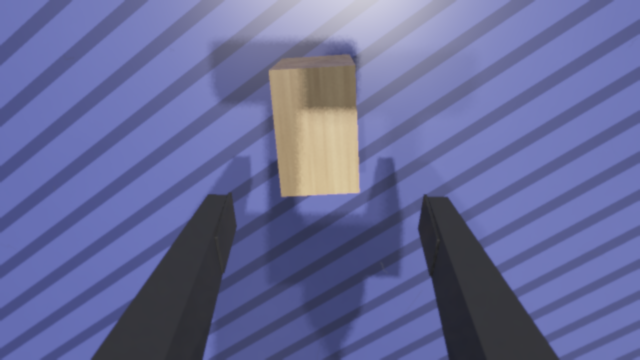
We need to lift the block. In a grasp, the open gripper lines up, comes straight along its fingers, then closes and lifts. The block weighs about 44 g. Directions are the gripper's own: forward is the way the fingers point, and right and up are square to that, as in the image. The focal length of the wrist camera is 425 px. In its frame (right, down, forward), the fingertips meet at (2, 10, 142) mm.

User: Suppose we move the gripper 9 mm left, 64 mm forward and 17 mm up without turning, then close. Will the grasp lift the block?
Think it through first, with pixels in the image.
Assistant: Open fingertips: (236, 84) and (379, 85)
Their height above the table: 18 mm
Way in: clear.
The fingers overlap it by 34 mm from their tips.
Width at the pads: 32 mm
Once gripped, the pads press on it head-on.
Weight: about 44 g
Center of mass: (317, 120)
The pads can hold that.
Answer: Yes.

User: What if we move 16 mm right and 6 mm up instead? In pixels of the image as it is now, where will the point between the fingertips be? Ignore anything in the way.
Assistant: (375, 196)

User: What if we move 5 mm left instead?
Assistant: (310, 210)
